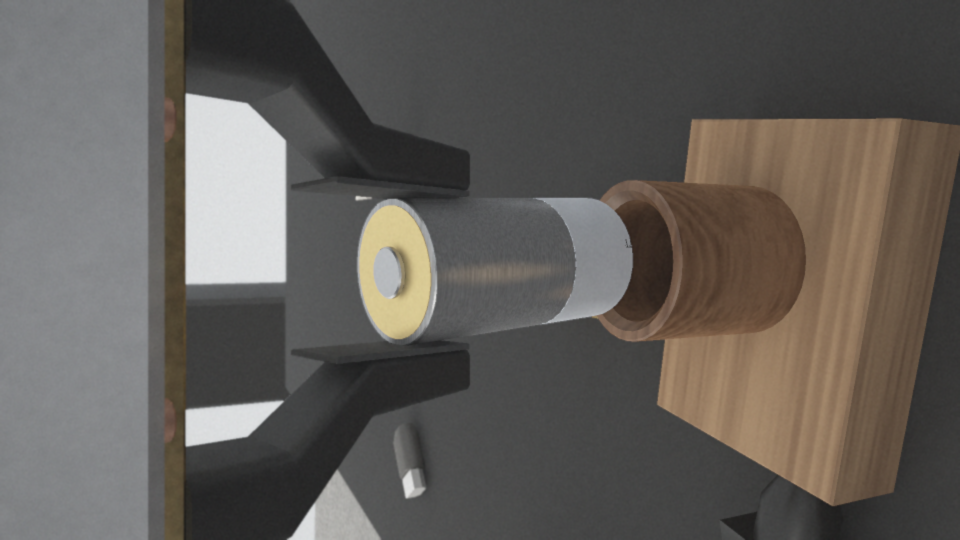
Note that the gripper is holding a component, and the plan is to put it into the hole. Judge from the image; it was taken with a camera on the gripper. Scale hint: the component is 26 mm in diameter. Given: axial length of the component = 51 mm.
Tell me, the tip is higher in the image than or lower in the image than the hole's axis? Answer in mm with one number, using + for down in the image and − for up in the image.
-0.9
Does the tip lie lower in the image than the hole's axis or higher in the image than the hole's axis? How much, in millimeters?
0.9 mm higher
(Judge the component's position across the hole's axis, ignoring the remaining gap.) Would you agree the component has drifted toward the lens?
No
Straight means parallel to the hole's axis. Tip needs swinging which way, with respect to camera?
Toward the camera.
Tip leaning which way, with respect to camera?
Away from the camera.
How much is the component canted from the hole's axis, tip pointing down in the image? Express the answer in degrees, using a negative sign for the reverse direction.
-3
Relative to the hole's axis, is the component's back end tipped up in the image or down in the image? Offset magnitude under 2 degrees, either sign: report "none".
Down
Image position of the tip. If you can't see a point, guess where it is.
x=586, y=257
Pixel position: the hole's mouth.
x=625, y=260
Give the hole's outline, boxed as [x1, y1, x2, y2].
[591, 199, 666, 321]
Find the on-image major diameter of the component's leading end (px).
117
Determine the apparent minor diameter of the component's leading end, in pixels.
88
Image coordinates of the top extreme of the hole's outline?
x=625, y=199
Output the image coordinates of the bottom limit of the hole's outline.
x=626, y=321
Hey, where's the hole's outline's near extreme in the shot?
x=666, y=260
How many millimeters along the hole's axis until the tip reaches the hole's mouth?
6.7 mm
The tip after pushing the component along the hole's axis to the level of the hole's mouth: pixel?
x=611, y=256
